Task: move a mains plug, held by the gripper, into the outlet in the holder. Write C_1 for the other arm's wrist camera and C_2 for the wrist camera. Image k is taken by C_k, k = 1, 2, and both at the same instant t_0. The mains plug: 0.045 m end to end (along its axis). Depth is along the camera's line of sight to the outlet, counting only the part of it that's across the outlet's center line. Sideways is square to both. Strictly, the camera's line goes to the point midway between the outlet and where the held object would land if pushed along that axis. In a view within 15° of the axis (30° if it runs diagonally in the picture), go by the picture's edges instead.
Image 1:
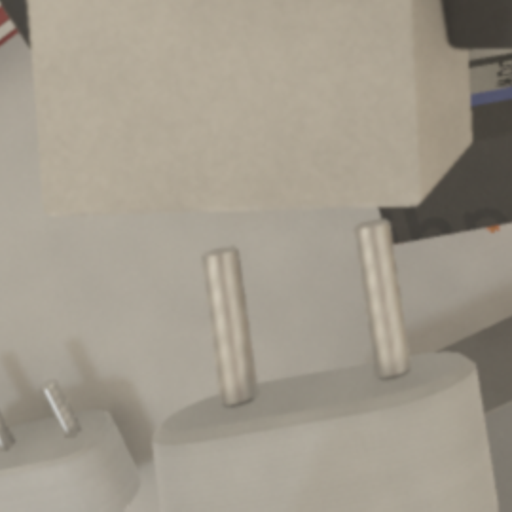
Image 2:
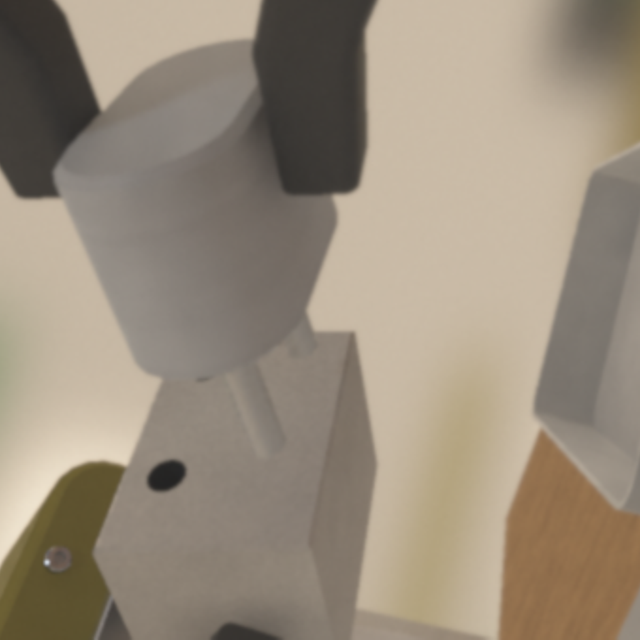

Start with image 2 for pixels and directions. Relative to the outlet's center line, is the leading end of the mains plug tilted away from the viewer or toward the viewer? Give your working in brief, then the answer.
Leading end at (288, 396)
30 mm back along its center line: (218, 206)
If it were straight, that would be at (247, 224)
The difference has a component of 30.5 px away from the viewer
At about 5.12 px/mm, that's 30.5 / 5.12 = 6.0 mm
Its rear end leans asin(6.0 / 30) = 12° that way, so its leading end points toward the viewer
Answer: Toward

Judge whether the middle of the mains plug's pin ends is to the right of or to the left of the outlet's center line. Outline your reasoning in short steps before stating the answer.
Leading end at (288, 396), outlet at (186, 418)
Gap along the axis ≈ 9.4 mm
Pushed straight in, it lands at (298, 441)
Its miss has a component of 101.6 px to the right
Scale that way ≈ 7.58 px/mm
Offset = 101.6 / 7.58 = 13.4 mm
Answer: Right

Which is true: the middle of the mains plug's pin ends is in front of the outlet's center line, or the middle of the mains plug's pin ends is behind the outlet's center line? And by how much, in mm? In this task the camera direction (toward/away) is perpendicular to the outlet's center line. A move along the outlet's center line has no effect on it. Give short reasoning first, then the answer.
Image 2: leading end at (288, 396), outlet at (186, 418)
Image 1: leading end at (294, 235), outlet at (272, 195)
Let g be the gap along the axis, d the offset away from image 2's camera, and s the offset to the right in image 2
s ≈ 13.4 mm
In image 2 it looks -2.2 mm out along the axis: 0.68 g + 0.73 d - 0.05 s = -2.2
In image 1 it looks 5.1 mm out along the axis: 0.97 g + 0.17 d - 0.16 s = 5.1
Solving: g = 9.4 mm, d = -10.8 mm
Answer: In front, 10.8 mm

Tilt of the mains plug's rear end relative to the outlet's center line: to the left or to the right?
Left
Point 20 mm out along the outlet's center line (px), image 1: (283, 380)
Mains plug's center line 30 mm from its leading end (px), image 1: (331, 486)
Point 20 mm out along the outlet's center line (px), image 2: (154, 318)
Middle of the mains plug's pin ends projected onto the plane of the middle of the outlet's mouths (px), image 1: (290, 159)
